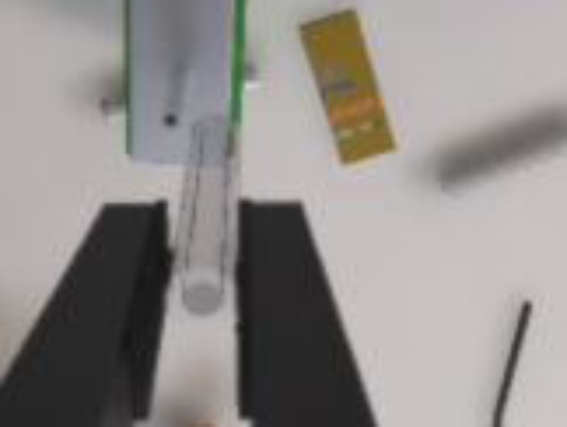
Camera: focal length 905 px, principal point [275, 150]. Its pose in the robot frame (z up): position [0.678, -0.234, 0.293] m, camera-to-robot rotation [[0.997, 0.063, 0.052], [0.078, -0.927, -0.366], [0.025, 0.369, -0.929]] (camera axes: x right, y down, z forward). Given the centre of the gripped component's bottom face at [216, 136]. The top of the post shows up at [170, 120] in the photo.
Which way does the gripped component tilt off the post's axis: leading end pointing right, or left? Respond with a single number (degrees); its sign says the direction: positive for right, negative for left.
-0.6

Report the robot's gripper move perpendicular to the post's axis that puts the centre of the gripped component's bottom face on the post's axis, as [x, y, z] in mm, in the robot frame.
[-8.9, -0.5, 0.0]

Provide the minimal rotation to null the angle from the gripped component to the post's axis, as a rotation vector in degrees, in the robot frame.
[-3, 0, 0]

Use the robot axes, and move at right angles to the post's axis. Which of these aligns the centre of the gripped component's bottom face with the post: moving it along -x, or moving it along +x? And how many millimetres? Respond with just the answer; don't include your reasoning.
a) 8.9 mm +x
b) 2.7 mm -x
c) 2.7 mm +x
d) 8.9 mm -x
d

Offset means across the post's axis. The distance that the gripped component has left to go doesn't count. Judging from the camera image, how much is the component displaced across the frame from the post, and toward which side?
8.8 mm toward the right

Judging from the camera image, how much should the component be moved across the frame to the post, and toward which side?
8.8 mm toward the left

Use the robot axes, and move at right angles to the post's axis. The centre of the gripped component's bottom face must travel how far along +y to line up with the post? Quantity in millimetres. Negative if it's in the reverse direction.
-0.5

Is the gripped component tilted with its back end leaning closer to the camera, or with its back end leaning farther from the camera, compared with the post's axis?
farther

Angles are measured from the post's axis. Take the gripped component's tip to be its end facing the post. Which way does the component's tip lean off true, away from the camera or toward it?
Toward

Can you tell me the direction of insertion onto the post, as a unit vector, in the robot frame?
[0.00, 0.00, -1.00]
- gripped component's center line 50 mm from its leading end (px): [203, 288]
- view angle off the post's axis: 20.3°
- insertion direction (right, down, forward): [-0.02, -0.37, 0.93]
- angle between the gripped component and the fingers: 2.0°
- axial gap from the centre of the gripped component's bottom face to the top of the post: 8.5 mm
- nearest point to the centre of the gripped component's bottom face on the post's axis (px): [166, 135]
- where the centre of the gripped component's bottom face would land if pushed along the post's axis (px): [217, 120]
